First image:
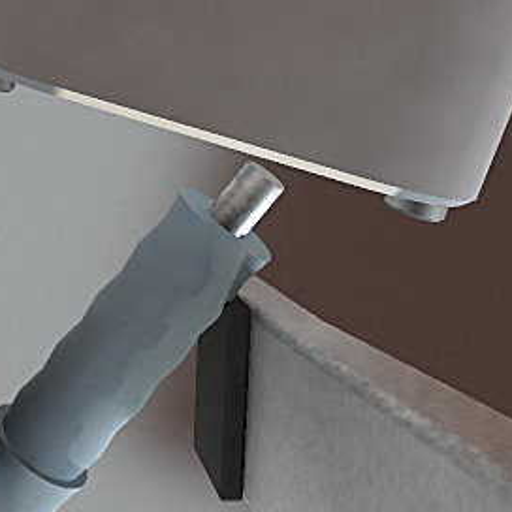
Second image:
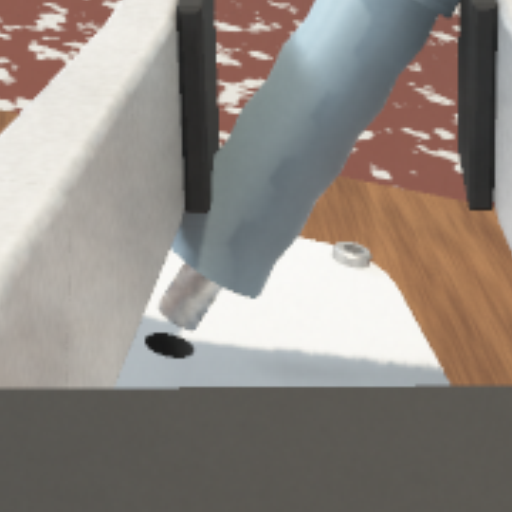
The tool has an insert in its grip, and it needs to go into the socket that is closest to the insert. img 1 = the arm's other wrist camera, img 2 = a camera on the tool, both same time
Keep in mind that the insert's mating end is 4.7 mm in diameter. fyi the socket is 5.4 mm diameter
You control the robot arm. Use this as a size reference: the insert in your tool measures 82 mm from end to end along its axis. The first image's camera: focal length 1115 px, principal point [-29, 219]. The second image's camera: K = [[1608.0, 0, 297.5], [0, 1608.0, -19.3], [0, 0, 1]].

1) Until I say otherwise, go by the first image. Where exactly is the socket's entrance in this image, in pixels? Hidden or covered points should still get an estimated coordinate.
[272, 121]

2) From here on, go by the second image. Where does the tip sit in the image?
[175, 317]

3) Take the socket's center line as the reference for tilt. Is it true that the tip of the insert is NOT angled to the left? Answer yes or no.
no

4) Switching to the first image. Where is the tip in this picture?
[266, 174]

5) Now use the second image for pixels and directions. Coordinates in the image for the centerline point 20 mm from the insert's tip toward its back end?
[282, 154]

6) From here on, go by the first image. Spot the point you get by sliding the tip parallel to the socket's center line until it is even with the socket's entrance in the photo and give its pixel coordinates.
[282, 128]

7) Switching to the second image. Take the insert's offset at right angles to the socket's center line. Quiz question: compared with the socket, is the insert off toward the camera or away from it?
Toward it

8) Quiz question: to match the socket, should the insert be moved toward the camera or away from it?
Away from it

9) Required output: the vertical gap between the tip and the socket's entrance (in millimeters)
5.0

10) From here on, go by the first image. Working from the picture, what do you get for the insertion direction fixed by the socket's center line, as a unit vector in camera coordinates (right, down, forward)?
[0.26, -0.93, -0.27]

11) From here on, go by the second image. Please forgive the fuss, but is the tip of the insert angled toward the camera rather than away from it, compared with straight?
Yes

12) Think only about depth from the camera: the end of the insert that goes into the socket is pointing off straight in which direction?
Toward the camera

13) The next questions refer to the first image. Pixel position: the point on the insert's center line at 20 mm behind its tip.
[149, 315]

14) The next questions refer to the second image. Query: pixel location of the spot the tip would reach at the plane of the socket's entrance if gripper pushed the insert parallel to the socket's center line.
[164, 361]

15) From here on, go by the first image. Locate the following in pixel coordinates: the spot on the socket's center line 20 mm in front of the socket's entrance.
[212, 293]

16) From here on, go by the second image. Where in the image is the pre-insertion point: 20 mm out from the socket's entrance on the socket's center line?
[213, 169]

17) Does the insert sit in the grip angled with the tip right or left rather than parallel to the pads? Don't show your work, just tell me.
left

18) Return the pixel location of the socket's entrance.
[169, 345]
